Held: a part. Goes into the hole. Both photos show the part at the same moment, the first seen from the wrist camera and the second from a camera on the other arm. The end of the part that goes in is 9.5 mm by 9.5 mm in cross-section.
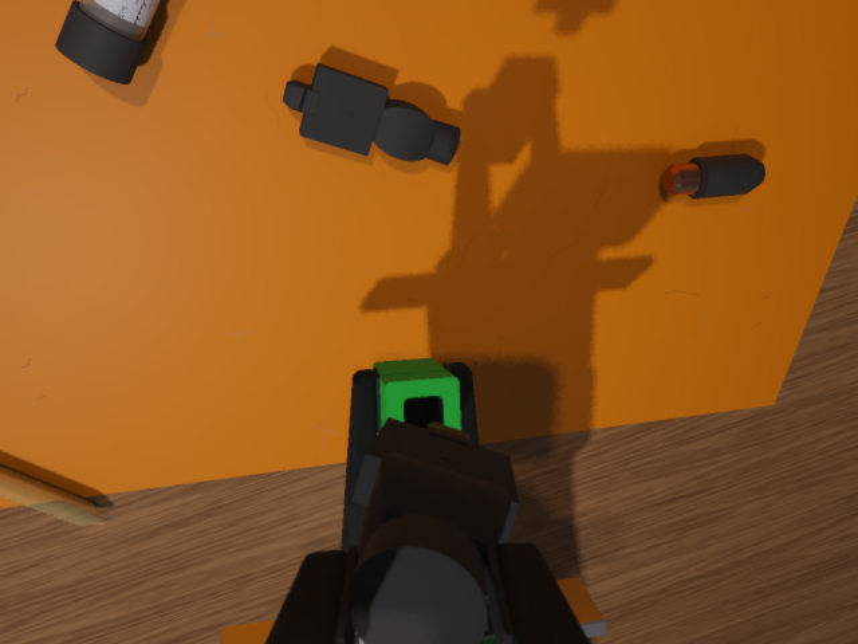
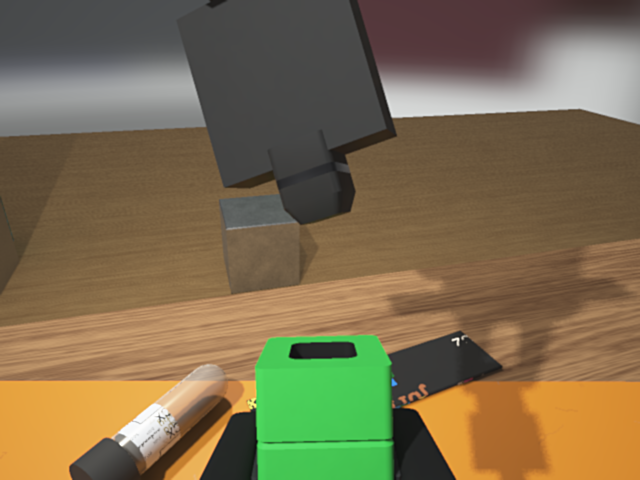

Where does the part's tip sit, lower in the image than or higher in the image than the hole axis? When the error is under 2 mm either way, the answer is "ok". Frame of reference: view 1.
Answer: ok
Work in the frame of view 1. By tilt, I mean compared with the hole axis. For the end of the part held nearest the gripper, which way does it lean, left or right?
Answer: left
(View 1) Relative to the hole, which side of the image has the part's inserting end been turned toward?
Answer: Right
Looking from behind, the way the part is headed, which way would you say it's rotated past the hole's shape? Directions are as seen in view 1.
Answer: Clockwise.
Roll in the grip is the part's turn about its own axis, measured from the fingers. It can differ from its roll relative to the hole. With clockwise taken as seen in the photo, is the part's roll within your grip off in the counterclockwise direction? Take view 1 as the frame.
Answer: No
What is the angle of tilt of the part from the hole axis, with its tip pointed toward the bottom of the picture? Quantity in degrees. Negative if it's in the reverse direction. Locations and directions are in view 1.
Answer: 1
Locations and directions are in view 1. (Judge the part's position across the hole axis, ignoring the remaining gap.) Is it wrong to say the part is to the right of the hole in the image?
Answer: No
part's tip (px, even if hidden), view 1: (444, 444)
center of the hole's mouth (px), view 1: (423, 416)
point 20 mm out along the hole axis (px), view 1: (439, 438)
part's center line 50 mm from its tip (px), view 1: (428, 538)
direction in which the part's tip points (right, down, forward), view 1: [0.08, -0.06, 1.00]
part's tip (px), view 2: (326, 218)
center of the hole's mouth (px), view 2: (322, 349)
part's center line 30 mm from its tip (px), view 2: (271, 30)
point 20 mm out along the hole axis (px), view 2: (319, 220)
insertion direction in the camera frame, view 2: [0.03, 1.00, 0.01]
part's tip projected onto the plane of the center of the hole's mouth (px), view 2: (329, 351)
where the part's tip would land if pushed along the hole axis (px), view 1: (428, 421)
